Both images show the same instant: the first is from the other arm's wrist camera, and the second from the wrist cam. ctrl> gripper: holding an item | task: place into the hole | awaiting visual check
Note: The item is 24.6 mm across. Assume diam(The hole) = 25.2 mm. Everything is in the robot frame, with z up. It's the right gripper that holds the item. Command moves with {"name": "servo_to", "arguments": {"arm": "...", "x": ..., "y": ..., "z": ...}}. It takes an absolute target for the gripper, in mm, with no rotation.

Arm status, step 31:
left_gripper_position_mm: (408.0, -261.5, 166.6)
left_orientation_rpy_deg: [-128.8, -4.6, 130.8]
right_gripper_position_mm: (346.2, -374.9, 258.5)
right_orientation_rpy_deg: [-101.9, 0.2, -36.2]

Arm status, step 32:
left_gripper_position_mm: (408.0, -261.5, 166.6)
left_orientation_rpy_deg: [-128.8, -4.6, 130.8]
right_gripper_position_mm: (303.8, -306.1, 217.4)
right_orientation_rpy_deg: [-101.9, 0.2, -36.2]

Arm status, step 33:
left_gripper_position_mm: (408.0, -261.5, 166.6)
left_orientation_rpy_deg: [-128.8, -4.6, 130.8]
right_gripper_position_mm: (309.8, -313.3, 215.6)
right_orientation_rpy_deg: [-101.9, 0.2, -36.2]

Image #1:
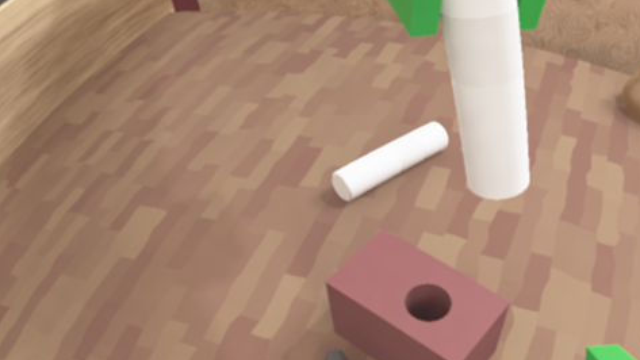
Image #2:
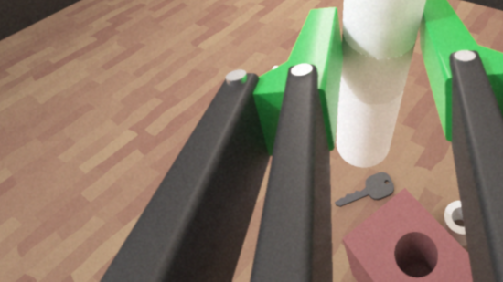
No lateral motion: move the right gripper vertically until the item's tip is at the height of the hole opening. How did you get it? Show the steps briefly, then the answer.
Now at (309.8, -313.3, 215.6)
Move by (0.0, 0.0, -91.1)
x: 309.8 + 0.0 = 309.8
y: -313.3 + 0.0 = -313.3
z: 215.6 - 91.1 = 124.5
So: {"name": "servo_to", "arguments": {"arm": "right", "x": 309.8, "y": -313.3, "z": 124.5}}

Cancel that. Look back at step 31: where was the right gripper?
(346.2, -374.9, 258.5)
